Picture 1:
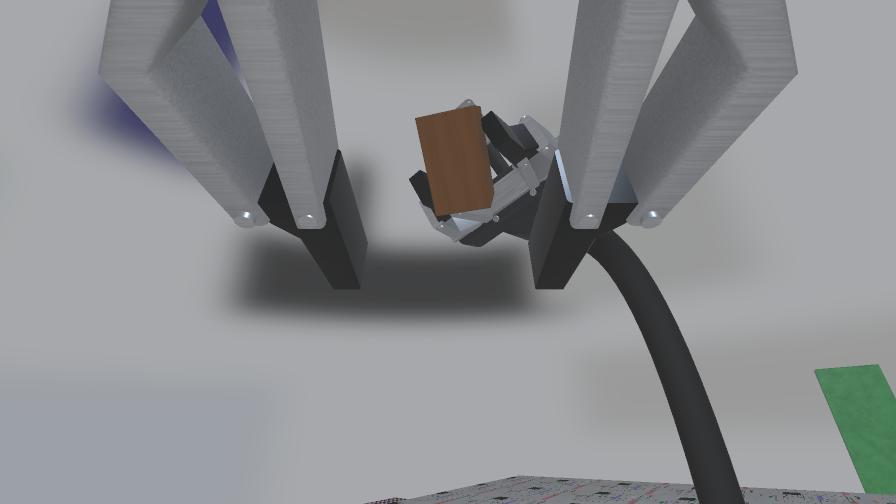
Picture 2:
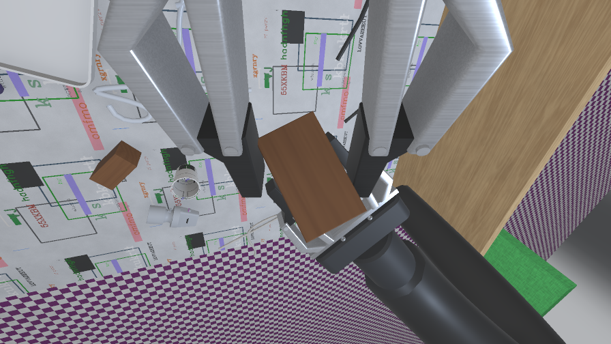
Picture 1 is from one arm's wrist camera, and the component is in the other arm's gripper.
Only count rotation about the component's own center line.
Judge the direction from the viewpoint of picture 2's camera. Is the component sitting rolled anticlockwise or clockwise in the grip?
anticlockwise
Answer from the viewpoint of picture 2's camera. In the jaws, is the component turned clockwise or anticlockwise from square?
anticlockwise
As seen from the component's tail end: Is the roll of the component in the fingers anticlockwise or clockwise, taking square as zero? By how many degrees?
anticlockwise, 27°
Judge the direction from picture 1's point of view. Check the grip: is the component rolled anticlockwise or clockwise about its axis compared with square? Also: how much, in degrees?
clockwise, 27°
